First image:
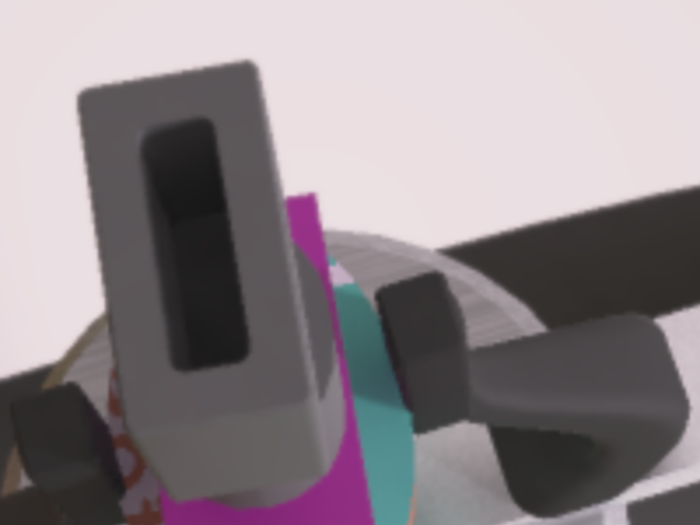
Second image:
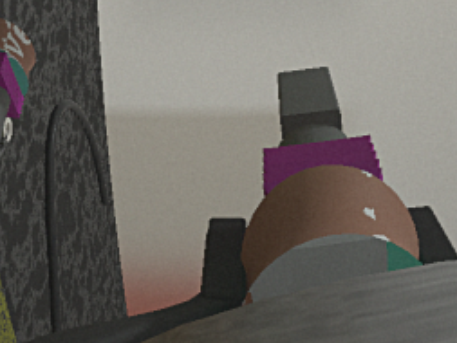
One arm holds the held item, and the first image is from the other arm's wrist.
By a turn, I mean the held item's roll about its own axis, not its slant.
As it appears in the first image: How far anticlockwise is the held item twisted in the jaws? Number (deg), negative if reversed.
-7
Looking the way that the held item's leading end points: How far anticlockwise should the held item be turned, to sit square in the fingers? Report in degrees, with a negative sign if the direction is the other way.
-7
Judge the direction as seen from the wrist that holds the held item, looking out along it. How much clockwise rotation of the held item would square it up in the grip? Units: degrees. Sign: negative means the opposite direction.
7
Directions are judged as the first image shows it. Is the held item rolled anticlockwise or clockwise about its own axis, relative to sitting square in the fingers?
Clockwise
